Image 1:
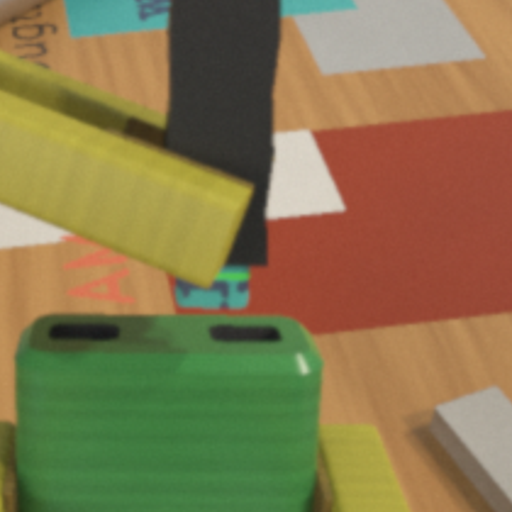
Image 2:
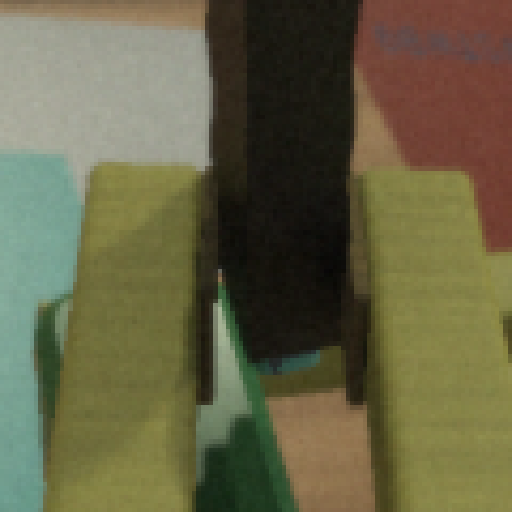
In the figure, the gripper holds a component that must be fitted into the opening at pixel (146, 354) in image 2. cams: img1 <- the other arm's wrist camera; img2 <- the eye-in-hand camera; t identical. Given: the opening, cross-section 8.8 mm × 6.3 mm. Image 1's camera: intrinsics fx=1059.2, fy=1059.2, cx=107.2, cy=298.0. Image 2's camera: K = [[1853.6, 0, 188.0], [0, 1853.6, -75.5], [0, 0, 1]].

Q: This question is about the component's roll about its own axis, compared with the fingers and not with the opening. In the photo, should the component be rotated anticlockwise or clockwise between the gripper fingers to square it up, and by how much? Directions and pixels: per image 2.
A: It should be rotated 15° clockwise between the fingers.
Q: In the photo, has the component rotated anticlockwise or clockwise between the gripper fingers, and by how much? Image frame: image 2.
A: It has rotated 15° anticlockwise between the fingers.
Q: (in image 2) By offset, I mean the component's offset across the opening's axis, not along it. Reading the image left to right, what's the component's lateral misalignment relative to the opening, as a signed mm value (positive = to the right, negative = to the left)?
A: +10.5 mm
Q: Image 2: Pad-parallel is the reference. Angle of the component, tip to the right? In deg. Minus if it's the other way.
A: +2
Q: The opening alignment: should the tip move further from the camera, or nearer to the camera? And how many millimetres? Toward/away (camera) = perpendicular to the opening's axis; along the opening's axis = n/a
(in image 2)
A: 2.4 mm further
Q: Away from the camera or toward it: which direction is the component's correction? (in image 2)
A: Away from the camera.
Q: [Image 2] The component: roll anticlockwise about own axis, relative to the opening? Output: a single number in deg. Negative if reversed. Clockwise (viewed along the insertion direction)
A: +1
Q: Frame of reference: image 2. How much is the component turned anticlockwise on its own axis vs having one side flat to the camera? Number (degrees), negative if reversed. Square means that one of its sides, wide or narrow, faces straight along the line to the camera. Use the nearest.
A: +16
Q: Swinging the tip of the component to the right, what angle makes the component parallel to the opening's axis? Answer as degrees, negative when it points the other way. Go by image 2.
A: -3
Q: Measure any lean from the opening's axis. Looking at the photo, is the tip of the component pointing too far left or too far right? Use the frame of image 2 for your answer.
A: It's pointing too far right.
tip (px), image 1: (210,301)
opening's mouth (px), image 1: (244,333)
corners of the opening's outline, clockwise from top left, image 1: (207,324), (277,325), (284,342), (211,341)
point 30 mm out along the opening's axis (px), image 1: (256,86)
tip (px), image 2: (277,332)
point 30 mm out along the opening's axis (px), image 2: (147,108)
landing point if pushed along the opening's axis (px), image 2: (272,385)
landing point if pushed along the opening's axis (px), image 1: (208,361)
